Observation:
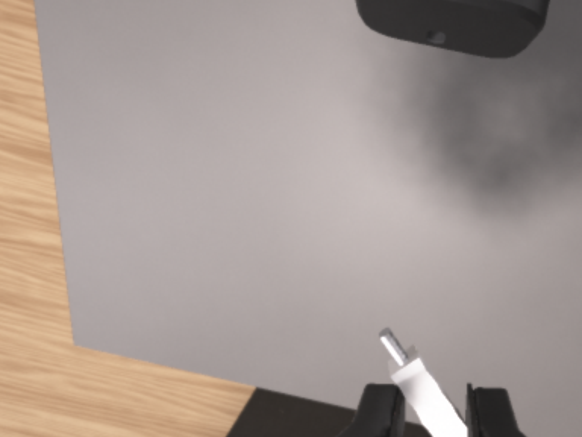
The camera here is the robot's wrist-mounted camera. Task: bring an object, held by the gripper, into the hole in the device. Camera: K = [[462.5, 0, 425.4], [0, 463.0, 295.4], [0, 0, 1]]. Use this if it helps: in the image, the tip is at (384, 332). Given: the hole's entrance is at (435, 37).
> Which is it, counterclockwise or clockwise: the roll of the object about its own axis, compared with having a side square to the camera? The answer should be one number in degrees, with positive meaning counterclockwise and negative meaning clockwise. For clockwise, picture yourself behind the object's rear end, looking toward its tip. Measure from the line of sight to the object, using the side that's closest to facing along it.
7

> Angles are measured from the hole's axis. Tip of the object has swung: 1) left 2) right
1

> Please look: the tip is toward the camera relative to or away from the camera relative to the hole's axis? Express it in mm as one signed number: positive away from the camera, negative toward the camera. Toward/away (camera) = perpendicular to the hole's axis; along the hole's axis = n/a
-2.1

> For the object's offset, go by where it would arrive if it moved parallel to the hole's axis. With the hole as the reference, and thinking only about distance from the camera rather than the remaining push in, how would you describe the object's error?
Closer to the camera than the target

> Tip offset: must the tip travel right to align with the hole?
Yes

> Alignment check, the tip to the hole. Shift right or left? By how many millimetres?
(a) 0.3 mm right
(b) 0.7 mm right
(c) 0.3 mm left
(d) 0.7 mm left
b

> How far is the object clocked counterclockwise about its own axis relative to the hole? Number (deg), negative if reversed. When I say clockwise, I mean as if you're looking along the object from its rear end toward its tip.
-4
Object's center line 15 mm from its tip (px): (421, 387)
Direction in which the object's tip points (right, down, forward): [-0.53, -0.82, -0.23]
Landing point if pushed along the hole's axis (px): (432, 32)
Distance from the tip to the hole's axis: 2.2 mm
